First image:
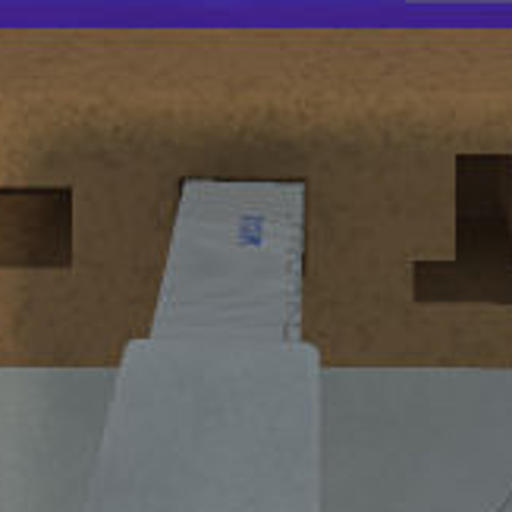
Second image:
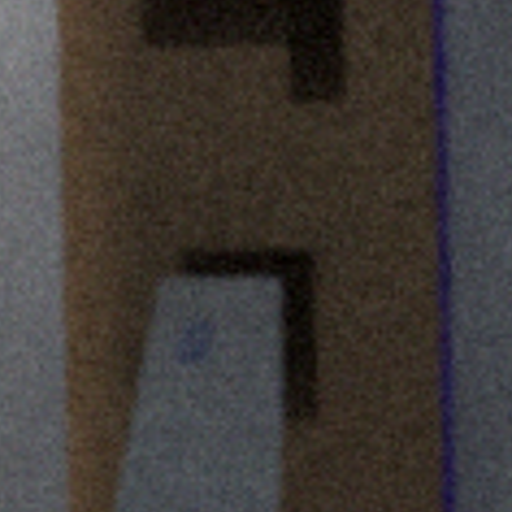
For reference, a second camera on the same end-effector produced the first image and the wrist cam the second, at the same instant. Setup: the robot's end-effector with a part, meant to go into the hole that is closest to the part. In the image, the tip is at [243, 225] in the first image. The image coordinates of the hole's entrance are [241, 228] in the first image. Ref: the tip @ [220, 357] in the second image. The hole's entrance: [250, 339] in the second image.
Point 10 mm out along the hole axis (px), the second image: [246, 383]
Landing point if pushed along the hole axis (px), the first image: [245, 208]
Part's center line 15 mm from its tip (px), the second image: [212, 429]
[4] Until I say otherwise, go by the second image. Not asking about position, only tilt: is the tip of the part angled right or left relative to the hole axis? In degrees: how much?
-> 0.2° right
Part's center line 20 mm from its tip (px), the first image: [235, 297]
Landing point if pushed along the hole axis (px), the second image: [223, 333]
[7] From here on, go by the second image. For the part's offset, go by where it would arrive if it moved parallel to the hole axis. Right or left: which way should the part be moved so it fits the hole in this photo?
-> right
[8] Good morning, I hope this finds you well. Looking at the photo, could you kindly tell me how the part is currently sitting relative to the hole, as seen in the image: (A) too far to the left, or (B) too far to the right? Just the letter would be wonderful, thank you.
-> A
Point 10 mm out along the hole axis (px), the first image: [237, 261]
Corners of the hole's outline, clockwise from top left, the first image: [178, 180], [304, 180], [304, 276], [178, 276]
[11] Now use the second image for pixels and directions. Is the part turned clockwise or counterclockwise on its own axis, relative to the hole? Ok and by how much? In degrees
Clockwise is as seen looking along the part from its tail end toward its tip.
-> 1.2° clockwise
